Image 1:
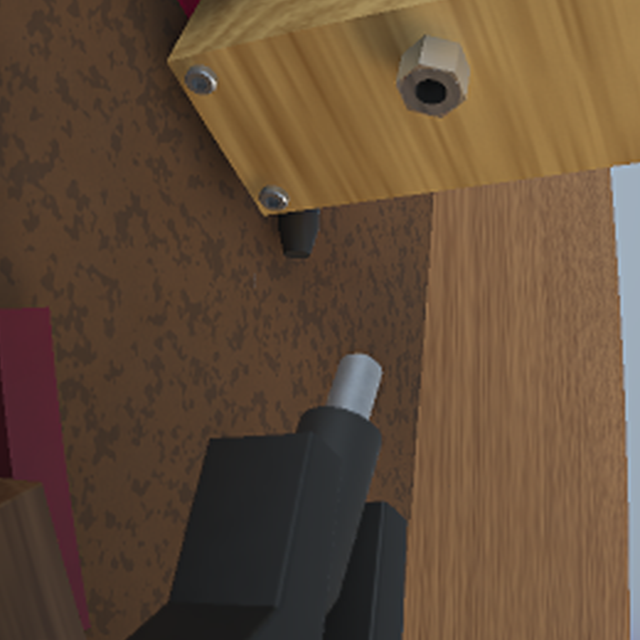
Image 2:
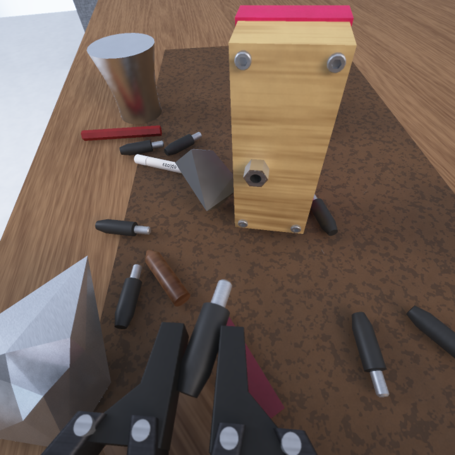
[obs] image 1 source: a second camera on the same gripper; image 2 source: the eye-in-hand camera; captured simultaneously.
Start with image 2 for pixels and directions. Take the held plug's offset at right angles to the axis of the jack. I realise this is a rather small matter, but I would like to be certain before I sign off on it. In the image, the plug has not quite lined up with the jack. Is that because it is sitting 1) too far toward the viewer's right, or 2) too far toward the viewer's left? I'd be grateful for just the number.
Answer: 2

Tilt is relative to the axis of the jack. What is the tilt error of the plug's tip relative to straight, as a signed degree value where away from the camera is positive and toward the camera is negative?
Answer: -2°

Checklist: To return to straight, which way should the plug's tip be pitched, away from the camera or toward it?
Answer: The tip should be pitched 2° away from the camera.

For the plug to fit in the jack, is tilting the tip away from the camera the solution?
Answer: Yes

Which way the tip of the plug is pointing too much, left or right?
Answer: It points too much to the right.
